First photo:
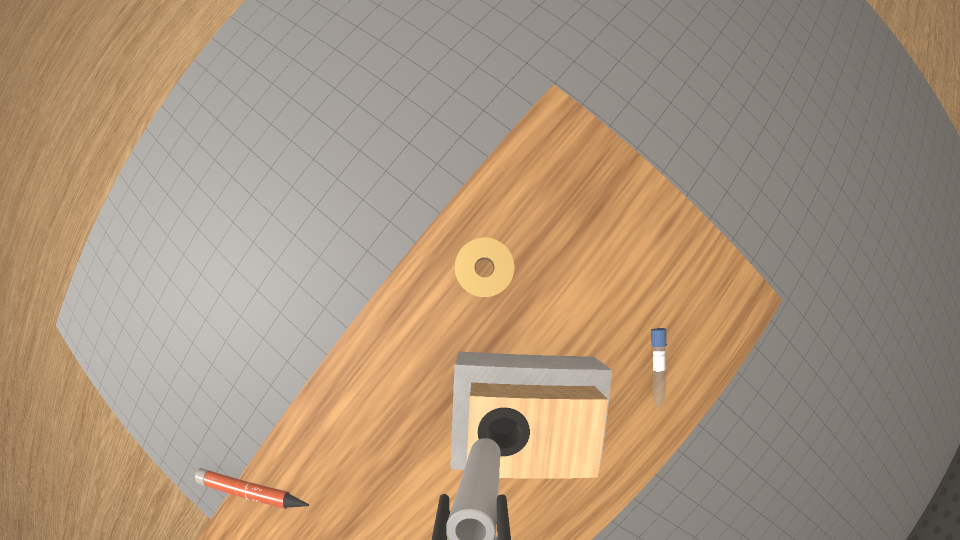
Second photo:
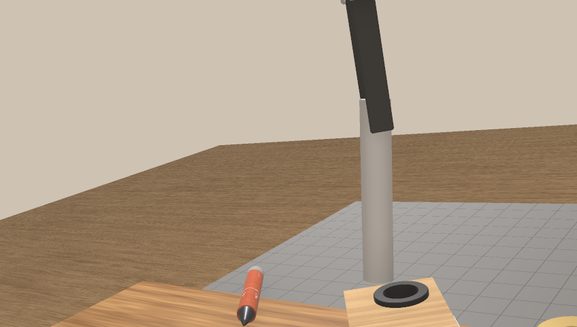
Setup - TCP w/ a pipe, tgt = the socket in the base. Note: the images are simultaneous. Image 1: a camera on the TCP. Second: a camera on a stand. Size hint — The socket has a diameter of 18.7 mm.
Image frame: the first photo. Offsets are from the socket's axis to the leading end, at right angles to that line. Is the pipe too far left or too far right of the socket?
left
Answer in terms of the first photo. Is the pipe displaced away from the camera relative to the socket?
Yes
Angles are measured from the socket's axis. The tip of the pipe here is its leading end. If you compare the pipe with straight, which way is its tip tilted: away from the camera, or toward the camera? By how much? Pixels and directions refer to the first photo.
Away from the camera, 8 degrees
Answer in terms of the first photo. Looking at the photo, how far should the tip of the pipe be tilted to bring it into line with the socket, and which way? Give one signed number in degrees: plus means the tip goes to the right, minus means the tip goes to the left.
-3°
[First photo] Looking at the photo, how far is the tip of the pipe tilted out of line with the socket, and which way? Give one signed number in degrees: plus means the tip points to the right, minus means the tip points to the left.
3°
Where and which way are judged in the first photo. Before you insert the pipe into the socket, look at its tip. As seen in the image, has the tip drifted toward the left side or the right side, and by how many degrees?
The right side, 3 degrees
